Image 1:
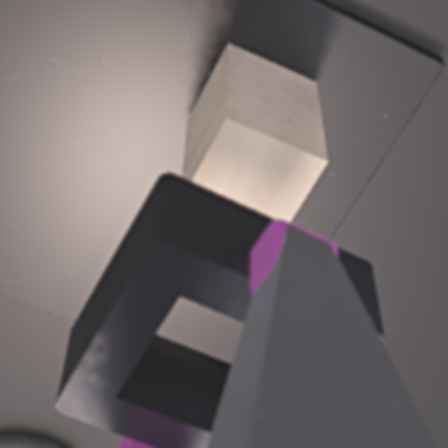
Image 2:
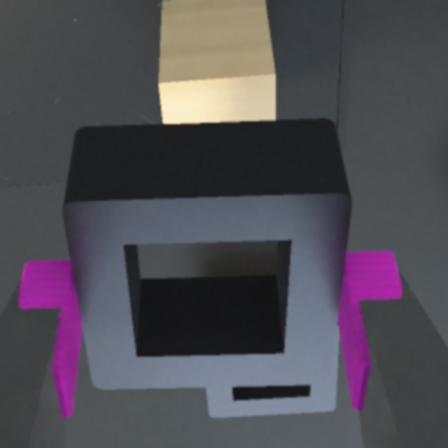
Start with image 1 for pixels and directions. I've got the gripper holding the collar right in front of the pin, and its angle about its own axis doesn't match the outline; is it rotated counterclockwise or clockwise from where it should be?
It's rotated 3° clockwise from where it should be.
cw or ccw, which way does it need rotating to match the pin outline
ccw
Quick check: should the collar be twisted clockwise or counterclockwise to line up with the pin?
counterclockwise
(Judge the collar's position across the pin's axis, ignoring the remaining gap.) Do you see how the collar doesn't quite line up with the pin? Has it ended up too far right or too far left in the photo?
It's ended up too far left.
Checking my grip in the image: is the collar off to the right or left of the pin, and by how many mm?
Left, 5 mm
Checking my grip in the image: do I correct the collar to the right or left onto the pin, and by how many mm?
Right, 5 mm
